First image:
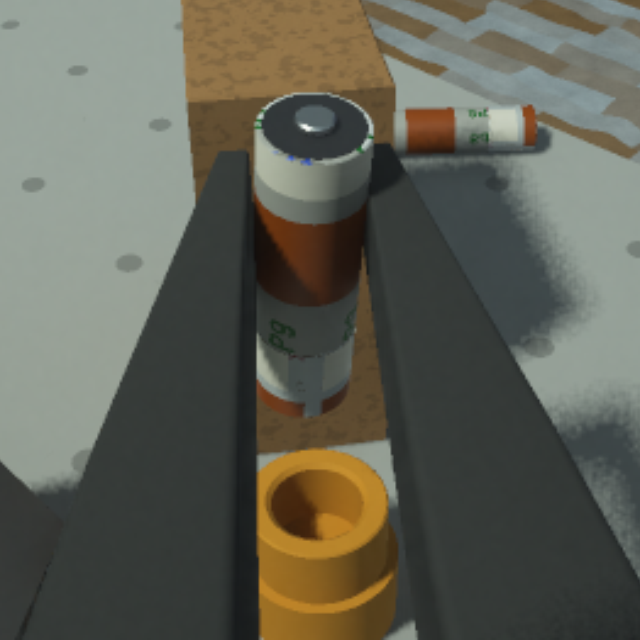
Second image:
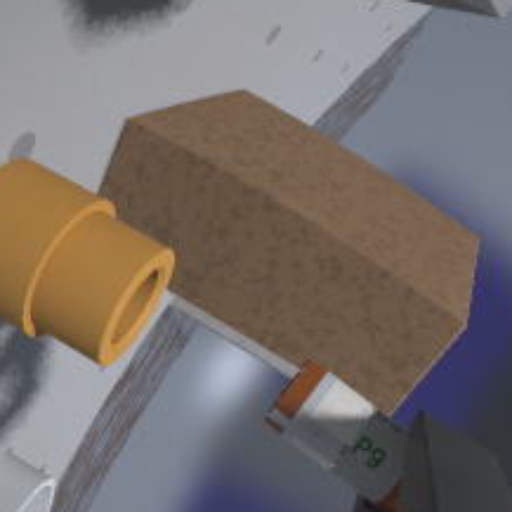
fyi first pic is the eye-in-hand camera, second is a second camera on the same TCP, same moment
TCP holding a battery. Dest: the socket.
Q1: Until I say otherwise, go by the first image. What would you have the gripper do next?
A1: Tilt the battery's back end 3° to the left and 5° further from the camera, pivoting on its tip. Shift the battery 1.5 mm to the right. Then slide it straight in.
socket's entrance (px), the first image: (317, 500)
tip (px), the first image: (301, 381)
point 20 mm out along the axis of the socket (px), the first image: (313, 428)
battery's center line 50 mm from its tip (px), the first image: (315, 124)
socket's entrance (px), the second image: (138, 309)
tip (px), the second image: (285, 389)
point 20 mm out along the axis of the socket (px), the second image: (229, 363)
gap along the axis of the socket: 31.2 mm
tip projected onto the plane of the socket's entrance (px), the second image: (141, 302)
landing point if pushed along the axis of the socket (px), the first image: (307, 500)
